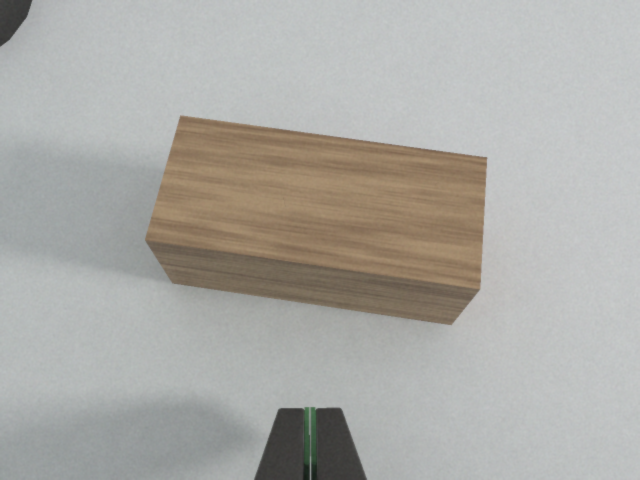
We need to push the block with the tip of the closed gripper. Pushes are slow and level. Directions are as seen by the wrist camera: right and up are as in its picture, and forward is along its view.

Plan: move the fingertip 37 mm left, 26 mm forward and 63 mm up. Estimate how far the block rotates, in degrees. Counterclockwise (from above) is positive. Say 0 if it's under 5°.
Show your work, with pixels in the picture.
The push goes from (310, 426) to (175, 164).
In the picture, it goes mostly up.
The center of mass is at (320, 224).
The push's line passes left of the center of mass.
Pushing up, left of the center of mass, turns it clockwise.
Answer: -35

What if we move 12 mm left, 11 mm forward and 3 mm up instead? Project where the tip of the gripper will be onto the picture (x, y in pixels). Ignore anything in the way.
(259, 402)
